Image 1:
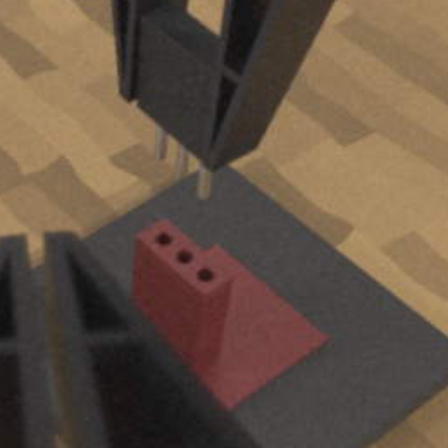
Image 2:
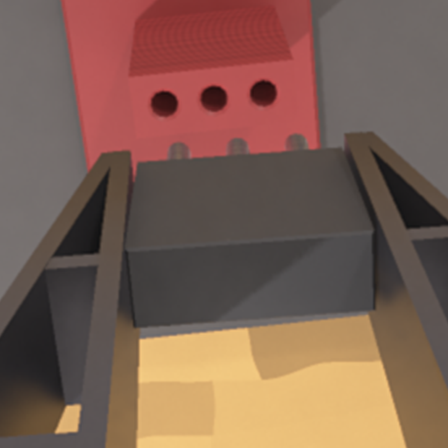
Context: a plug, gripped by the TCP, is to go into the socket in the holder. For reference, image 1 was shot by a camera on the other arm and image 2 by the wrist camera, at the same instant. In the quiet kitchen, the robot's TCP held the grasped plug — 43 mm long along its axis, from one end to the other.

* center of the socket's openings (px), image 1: (184, 255)
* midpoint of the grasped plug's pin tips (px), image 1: (181, 174)
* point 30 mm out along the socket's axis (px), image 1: (194, 173)
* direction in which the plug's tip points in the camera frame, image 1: [0.04, 0.61, 0.79]
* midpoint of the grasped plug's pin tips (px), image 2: (237, 148)
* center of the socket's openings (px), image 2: (214, 99)
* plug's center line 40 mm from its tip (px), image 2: (251, 269)
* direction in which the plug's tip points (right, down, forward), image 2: [-0.03, -0.36, 0.93]
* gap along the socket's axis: 29 mm
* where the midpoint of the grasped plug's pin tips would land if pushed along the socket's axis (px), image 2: (227, 85)
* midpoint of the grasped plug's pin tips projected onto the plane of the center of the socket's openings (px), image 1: (171, 254)
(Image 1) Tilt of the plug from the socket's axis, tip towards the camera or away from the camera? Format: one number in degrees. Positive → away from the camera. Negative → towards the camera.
+2
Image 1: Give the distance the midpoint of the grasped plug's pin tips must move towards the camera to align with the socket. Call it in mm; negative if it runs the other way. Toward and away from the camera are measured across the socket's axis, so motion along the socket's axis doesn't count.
0
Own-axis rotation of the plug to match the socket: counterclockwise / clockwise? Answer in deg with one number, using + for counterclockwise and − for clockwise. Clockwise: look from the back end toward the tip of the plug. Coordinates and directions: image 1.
+2
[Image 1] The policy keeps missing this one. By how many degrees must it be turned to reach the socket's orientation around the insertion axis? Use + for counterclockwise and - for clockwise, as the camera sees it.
2°
